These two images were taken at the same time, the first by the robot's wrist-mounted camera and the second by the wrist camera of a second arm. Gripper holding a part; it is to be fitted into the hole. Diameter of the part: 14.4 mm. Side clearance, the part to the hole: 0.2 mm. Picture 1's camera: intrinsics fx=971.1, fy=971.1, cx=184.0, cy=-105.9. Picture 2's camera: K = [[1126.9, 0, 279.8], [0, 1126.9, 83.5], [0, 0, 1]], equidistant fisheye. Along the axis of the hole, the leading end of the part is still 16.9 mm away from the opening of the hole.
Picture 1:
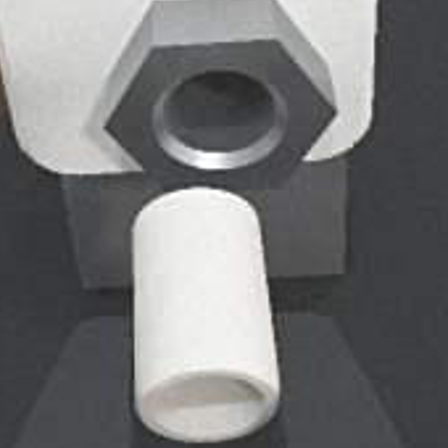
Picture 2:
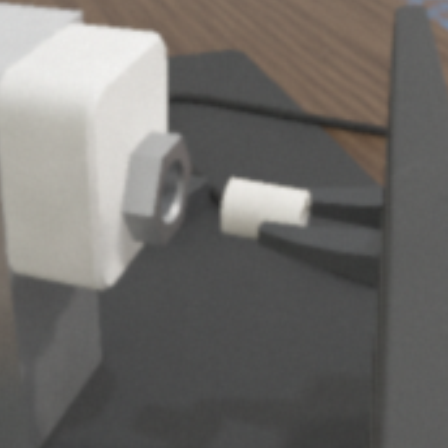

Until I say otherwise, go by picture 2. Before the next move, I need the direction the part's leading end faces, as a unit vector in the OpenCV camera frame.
[-0.97, -0.16, 0.19]
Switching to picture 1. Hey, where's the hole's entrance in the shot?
(220, 121)
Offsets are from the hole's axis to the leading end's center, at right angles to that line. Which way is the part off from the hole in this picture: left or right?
left
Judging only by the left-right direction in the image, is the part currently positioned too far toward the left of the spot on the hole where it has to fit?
Yes
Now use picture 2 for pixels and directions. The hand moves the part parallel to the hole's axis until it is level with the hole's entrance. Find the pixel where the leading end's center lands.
(168, 196)
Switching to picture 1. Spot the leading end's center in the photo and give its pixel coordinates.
(196, 229)
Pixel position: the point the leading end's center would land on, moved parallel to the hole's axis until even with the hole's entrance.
(193, 122)
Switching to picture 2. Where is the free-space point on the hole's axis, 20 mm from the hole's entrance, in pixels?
(243, 201)
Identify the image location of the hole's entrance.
(173, 190)
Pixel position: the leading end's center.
(228, 205)
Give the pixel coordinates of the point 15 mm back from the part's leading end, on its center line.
(283, 215)
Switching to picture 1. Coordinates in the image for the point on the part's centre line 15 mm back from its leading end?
(205, 355)
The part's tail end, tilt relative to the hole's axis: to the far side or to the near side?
Far side
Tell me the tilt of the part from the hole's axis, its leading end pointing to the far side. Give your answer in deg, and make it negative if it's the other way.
-3
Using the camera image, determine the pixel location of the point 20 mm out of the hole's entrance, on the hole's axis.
(228, 251)
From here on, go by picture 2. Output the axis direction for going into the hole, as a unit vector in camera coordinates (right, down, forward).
[-0.96, -0.12, 0.24]
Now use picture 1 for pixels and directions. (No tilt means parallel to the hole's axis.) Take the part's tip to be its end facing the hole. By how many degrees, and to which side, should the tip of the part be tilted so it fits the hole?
2° to the right
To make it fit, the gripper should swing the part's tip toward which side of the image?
Right
